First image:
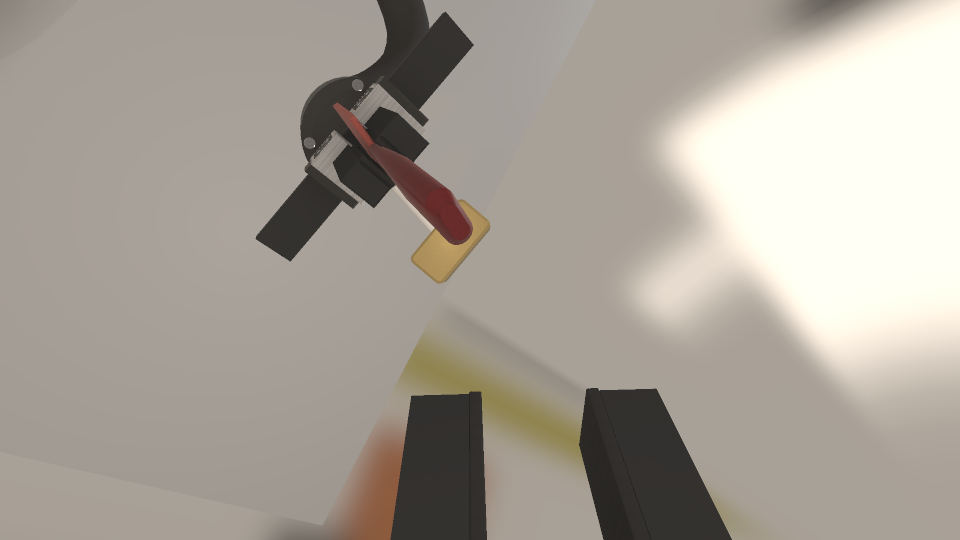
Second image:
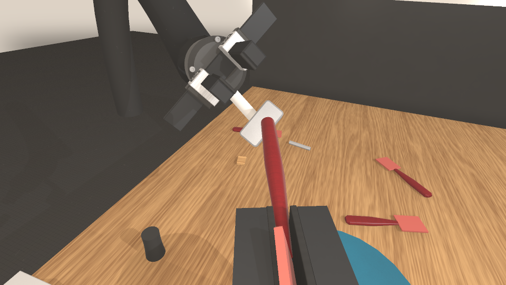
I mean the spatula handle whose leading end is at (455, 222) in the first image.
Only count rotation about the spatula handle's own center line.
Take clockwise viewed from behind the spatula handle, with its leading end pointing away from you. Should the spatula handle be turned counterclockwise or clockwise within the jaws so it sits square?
clockwise
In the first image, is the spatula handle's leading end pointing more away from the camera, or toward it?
toward
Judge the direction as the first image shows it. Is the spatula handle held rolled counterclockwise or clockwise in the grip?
clockwise
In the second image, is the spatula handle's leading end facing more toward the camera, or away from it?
away
